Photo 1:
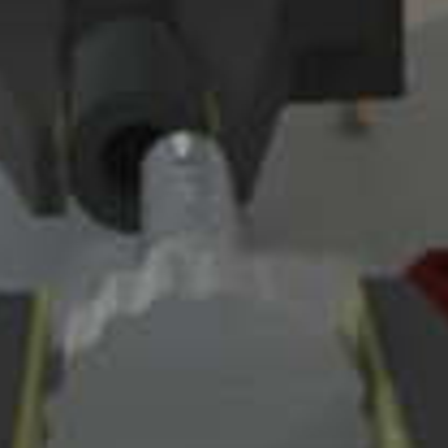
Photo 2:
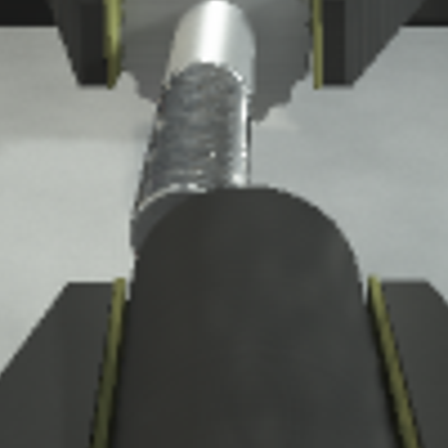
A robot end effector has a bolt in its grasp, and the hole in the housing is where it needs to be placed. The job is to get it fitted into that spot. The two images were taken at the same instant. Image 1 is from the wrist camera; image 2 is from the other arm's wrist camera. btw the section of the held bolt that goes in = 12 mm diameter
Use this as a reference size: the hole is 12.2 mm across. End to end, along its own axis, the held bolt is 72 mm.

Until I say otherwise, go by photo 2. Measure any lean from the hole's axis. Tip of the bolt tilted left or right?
Left
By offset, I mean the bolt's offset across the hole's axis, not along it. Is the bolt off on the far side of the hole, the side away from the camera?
No
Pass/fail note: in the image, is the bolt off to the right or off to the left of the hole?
Off to the left
